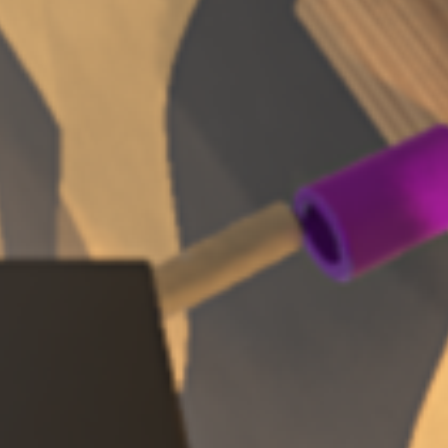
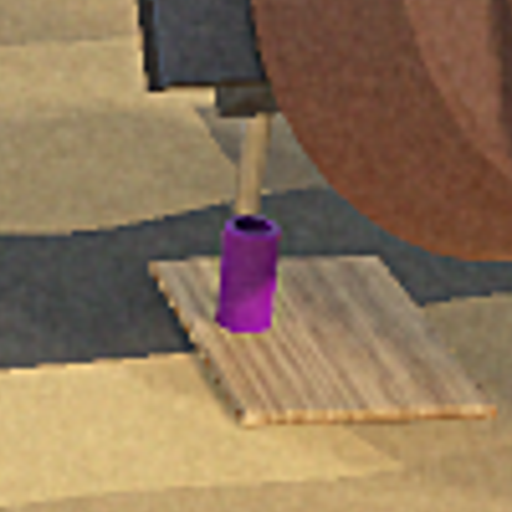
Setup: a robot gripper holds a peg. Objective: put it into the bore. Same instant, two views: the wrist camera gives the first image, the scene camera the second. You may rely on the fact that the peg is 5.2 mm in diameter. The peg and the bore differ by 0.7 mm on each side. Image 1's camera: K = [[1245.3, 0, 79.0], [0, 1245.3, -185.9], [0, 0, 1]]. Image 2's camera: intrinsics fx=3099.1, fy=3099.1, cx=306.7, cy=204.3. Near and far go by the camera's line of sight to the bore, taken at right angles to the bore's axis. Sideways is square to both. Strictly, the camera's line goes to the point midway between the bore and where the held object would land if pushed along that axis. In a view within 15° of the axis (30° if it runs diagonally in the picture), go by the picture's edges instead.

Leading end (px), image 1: [294, 221]
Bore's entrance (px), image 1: [319, 235]
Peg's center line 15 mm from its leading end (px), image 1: [180, 282]
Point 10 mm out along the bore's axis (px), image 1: [241, 274]
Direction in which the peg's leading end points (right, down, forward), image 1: [0.86, -0.28, 0.41]
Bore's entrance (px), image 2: [253, 226]
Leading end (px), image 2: [244, 214]
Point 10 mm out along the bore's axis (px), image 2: [258, 174]
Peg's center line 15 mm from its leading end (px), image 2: [256, 138]
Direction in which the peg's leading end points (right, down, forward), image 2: [-0.15, 0.91, 0.38]
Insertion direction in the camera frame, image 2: [-0.10, 0.93, 0.36]
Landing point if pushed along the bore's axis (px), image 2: [244, 220]
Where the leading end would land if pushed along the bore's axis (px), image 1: [303, 217]

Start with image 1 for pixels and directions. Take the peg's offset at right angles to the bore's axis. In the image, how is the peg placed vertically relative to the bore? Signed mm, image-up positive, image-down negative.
+2 mm

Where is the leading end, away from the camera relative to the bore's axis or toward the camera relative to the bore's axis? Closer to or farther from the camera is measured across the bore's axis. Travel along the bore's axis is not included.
Away

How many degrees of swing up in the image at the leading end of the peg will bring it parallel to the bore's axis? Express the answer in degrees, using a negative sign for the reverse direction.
-2
